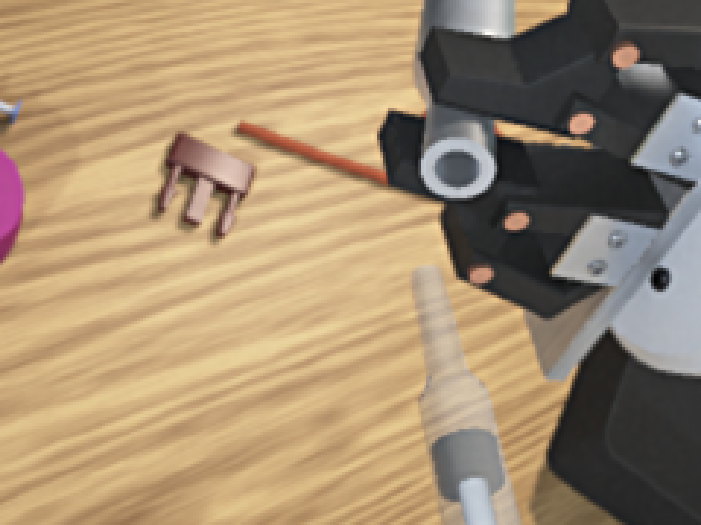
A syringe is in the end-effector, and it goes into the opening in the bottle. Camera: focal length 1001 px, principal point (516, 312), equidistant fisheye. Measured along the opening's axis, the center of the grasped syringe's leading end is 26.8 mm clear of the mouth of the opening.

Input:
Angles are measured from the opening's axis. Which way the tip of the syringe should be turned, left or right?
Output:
It should be turned to the right.
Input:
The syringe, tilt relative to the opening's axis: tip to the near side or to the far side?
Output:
near side
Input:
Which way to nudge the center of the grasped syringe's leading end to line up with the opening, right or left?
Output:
right
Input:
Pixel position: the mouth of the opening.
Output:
(457, 168)
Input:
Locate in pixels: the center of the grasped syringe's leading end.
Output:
(426, 275)
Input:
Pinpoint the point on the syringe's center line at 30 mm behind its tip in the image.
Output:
(464, 451)
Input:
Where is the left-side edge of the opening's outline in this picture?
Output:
(434, 167)
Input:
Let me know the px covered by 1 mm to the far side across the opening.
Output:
4.9
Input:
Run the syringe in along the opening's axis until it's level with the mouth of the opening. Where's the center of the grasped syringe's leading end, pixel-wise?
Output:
(435, 169)
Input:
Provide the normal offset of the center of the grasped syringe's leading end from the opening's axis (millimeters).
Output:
4 mm
